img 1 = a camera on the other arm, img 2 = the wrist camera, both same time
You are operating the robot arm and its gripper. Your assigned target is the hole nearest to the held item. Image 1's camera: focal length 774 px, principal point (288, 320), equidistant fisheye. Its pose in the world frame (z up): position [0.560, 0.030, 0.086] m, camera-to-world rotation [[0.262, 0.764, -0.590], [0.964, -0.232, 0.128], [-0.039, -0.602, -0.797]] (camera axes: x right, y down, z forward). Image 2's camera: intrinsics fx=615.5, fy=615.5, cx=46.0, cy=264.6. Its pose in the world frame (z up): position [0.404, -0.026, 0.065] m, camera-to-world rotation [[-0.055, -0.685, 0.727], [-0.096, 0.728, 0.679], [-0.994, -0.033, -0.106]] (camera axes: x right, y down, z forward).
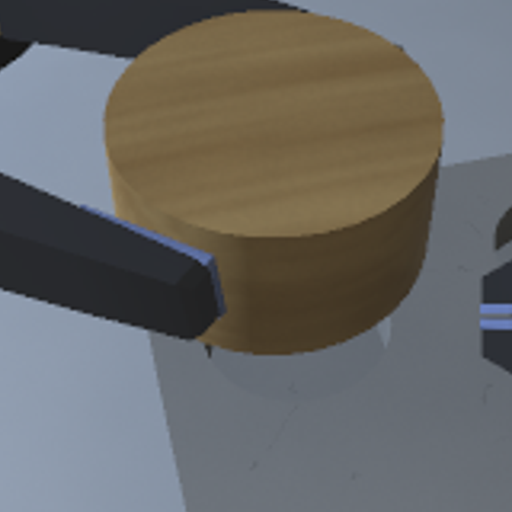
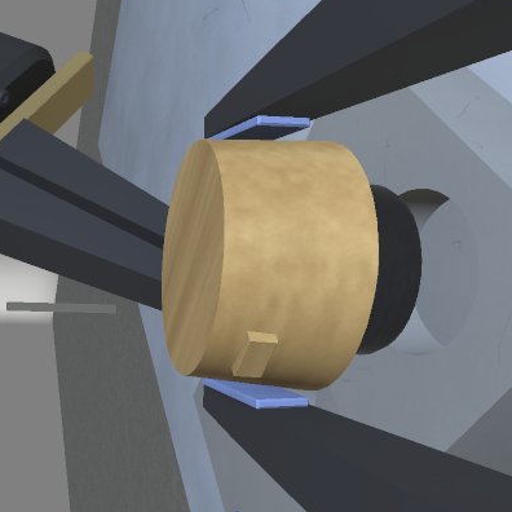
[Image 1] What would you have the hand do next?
Tilt the held item's back end 2.7° to the left and 4.3° further from the camera, pivoting on its leading end. Shift the held item 3.0 mm to the right and 2.1 mm nearer to the camera. Then guide it straight in.
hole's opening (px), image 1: (296, 320)
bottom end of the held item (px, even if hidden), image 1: (274, 268)
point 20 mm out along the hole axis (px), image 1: (291, 237)
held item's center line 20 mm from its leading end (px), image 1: (273, 181)
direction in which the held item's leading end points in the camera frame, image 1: [-0.01, 0.54, 0.84]
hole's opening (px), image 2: (412, 271)
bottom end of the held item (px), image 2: (370, 270)
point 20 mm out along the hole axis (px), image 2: (312, 268)
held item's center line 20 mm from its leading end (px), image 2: (262, 262)
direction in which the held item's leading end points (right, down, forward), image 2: [1.00, 0.07, 0.02]
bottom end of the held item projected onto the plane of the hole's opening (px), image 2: (426, 272)
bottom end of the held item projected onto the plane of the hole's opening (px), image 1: (277, 311)
